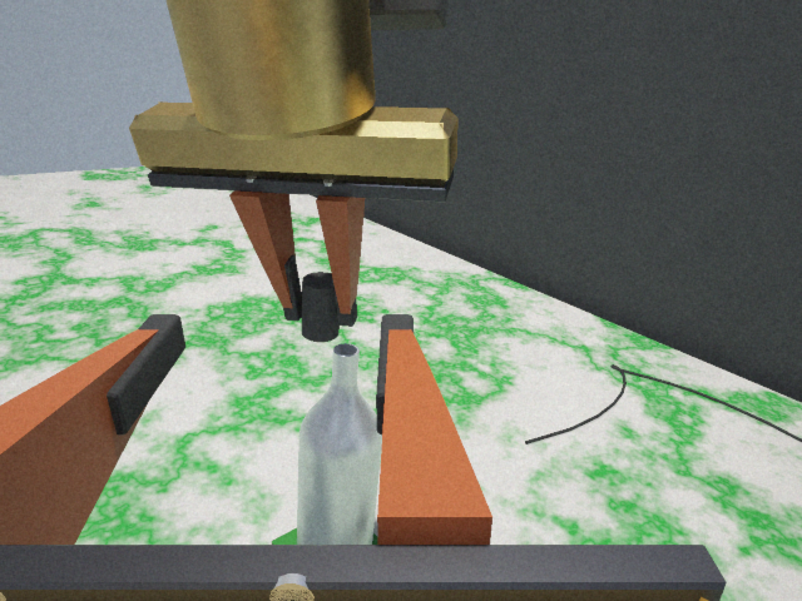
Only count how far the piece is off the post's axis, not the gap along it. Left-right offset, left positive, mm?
14 mm
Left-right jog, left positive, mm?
-14 mm
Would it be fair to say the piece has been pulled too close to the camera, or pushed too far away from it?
pushed
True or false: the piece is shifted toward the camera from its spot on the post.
False
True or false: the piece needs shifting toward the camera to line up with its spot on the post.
True
